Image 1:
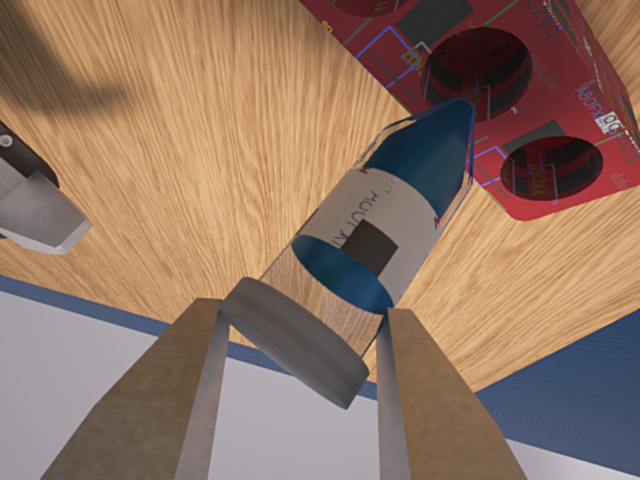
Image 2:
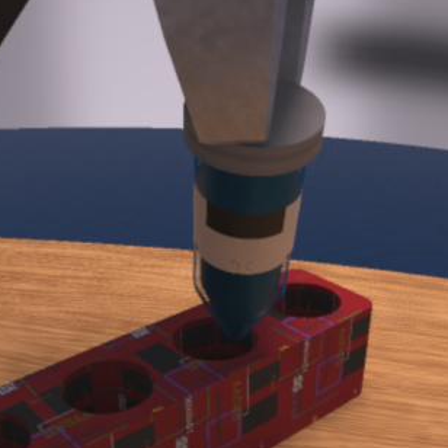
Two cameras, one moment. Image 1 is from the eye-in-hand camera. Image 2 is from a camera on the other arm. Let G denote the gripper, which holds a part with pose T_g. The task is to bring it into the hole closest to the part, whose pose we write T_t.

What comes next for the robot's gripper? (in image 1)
Swing the part's tail end 22° right, pivoting on its tip. Move the part 2.2 mm right and 6.5 mm closer to the camera. Then push it straight in.
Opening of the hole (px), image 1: (473, 80)
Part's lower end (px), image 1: (463, 107)
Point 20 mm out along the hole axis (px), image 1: (470, 125)
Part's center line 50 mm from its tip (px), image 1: (373, 230)
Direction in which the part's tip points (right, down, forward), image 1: [0.58, -0.73, 0.36]
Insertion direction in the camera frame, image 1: [0.25, -0.80, 0.54]
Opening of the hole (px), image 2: (215, 337)
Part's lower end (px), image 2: (234, 331)
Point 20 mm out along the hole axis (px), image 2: (214, 284)
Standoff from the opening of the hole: 3.2 mm
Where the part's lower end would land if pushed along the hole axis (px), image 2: (234, 340)
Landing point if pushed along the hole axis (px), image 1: (463, 100)
